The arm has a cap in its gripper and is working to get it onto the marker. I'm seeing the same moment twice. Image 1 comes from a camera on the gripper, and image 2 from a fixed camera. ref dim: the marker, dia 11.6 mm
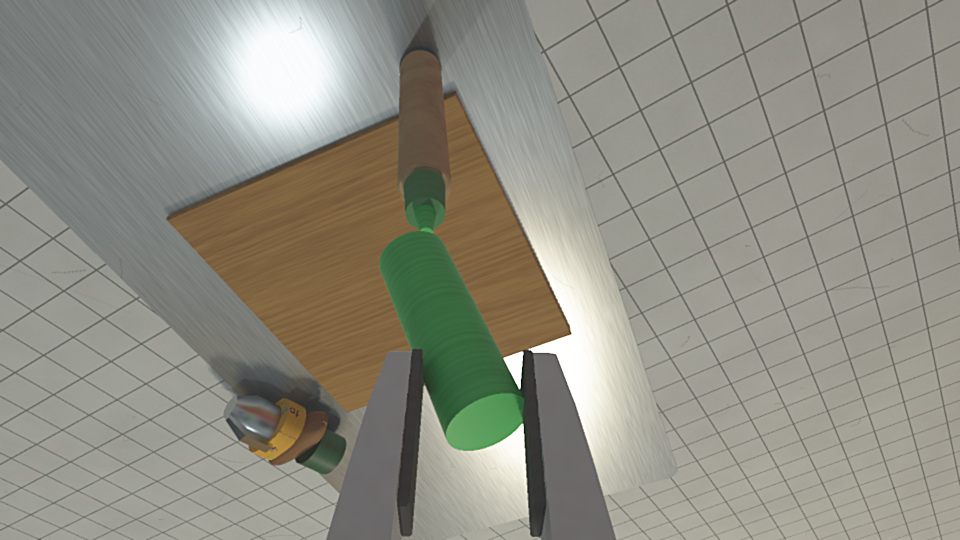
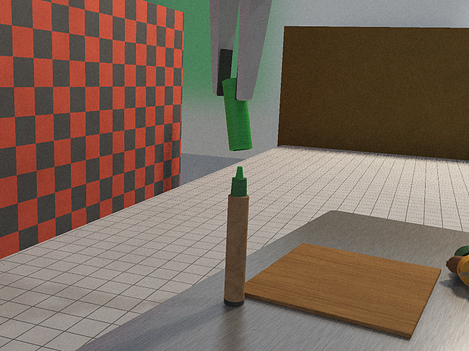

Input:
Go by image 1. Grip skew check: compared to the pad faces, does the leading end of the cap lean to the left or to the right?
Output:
left
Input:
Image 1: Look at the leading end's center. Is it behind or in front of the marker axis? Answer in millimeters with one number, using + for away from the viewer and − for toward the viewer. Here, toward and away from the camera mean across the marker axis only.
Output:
-2.4
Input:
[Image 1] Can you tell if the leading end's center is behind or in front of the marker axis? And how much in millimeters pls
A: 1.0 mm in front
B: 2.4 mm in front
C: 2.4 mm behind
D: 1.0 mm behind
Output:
B
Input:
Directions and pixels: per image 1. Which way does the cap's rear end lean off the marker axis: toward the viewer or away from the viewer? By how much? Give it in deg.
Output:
away, 1°
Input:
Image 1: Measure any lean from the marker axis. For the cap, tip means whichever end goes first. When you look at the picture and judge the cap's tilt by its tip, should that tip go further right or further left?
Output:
The tip should go further right.
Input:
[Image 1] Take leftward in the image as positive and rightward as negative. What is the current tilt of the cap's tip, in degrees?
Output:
16°
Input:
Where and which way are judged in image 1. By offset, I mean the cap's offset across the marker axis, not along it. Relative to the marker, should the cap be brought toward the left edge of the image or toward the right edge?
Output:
It should be brought toward the right edge.
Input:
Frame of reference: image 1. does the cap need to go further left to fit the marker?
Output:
no
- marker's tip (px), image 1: (426, 233)
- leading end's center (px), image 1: (412, 258)
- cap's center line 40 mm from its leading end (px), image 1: (471, 386)
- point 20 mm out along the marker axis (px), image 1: (427, 285)
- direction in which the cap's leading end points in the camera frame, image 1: [-0.35, -0.63, 0.69]
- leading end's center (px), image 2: (241, 149)
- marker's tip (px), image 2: (239, 166)
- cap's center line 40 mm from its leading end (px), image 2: (235, 93)
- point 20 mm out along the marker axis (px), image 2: (241, 138)
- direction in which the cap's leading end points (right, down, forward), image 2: [0.10, 0.99, -0.06]
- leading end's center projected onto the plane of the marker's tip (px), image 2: (240, 167)
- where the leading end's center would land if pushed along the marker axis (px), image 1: (412, 225)
